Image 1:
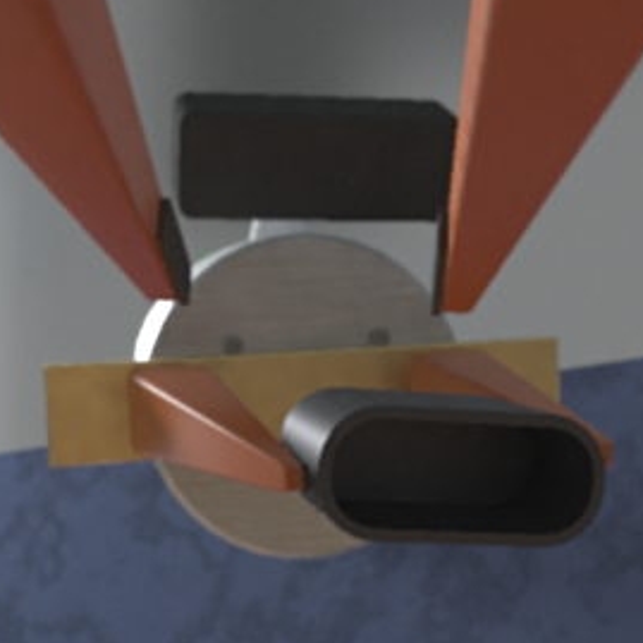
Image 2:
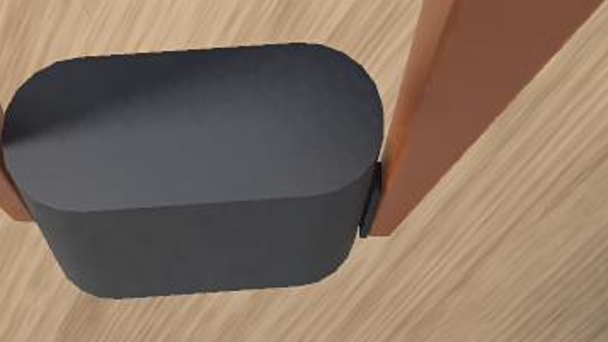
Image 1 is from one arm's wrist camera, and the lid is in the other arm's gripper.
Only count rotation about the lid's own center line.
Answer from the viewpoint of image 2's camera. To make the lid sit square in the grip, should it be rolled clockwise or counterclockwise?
clockwise
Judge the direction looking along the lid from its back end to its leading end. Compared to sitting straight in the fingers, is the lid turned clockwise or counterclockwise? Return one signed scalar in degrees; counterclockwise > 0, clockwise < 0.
7
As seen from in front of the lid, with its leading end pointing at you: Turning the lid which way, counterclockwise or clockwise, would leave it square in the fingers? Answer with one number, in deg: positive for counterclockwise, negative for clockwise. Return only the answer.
7
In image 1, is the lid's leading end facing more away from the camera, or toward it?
toward
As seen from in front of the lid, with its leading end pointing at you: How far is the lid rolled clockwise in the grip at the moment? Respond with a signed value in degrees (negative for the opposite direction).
7
